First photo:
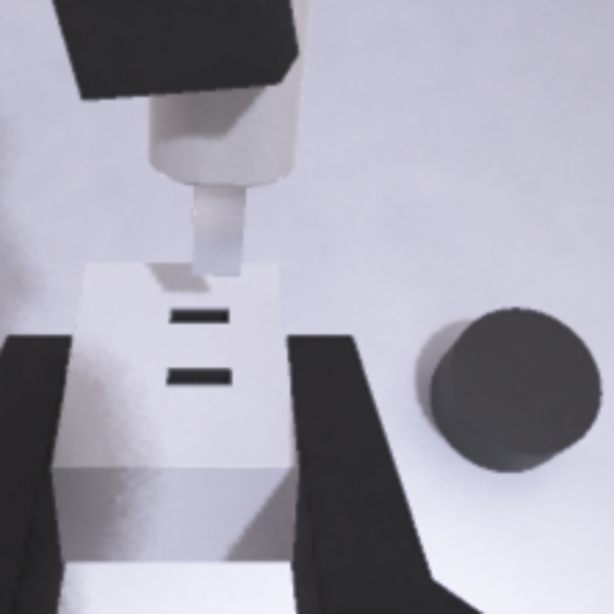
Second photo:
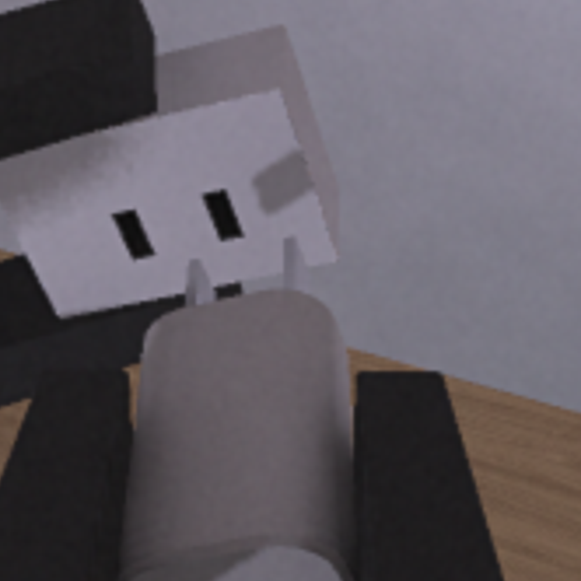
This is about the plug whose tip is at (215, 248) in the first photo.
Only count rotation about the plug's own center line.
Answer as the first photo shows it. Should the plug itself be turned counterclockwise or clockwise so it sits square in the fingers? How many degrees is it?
Clockwise, 17.4 deg
